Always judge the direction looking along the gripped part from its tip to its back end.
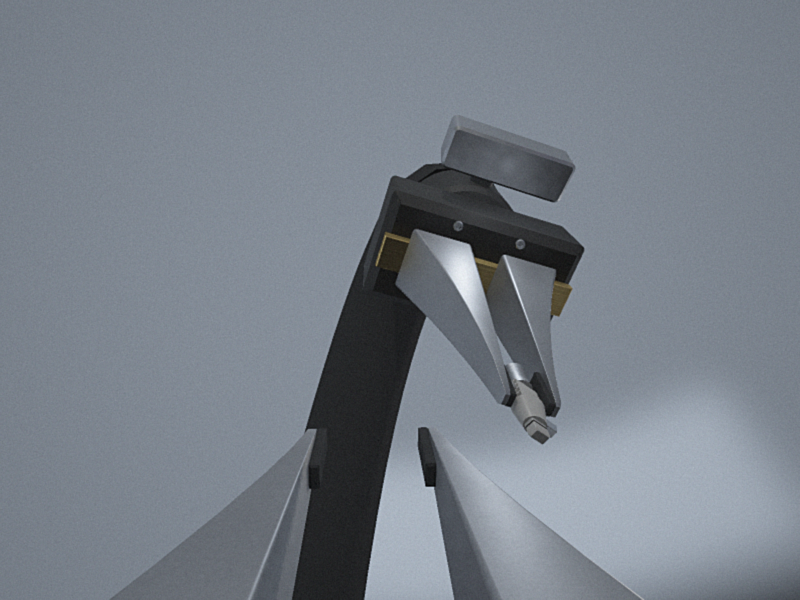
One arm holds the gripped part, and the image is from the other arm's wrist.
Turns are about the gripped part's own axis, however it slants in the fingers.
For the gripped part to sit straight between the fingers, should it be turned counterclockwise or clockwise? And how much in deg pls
counterclockwise, 20°

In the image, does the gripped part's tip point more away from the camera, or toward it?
toward

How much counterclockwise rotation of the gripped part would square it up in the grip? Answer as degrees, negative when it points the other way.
+20
